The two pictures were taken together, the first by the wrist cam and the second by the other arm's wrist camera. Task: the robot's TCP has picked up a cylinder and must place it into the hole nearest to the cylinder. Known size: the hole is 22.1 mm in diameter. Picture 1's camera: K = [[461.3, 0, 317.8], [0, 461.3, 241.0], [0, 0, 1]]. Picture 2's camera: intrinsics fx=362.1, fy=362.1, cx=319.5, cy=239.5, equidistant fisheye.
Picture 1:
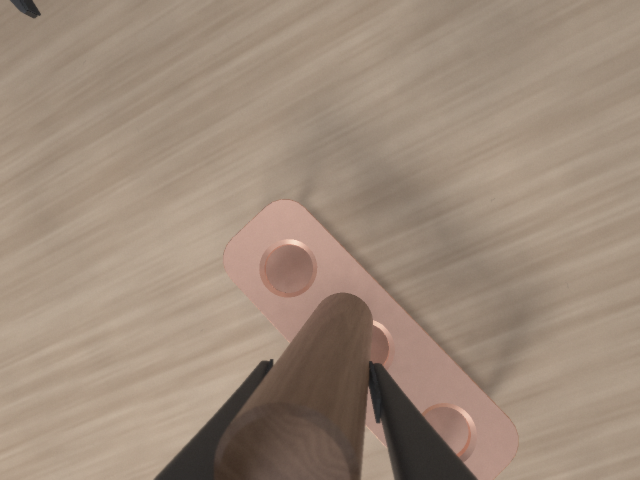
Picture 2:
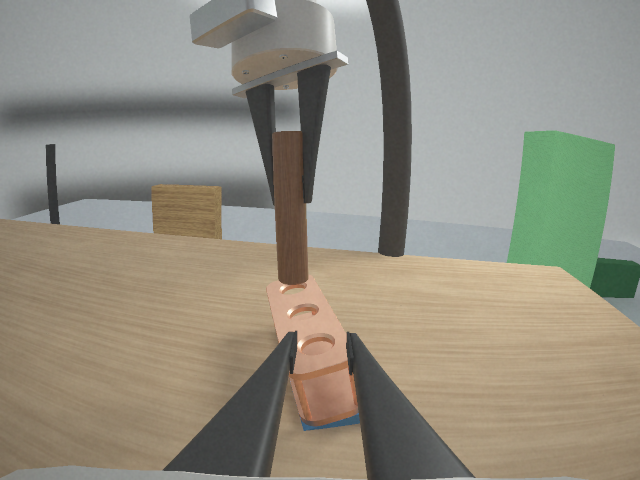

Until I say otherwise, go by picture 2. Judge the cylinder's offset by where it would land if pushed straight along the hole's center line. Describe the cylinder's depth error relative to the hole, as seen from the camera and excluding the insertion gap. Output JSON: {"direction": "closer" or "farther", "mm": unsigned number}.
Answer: {"direction": "closer", "mm": 16.5}
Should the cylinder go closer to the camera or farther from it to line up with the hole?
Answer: Farther
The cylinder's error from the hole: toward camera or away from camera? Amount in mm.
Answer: Toward camera, 16.5 mm.
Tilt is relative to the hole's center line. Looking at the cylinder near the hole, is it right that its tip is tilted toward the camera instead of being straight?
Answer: Yes
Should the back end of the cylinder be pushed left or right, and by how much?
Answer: Left, 10°
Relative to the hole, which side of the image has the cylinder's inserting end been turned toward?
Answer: Left
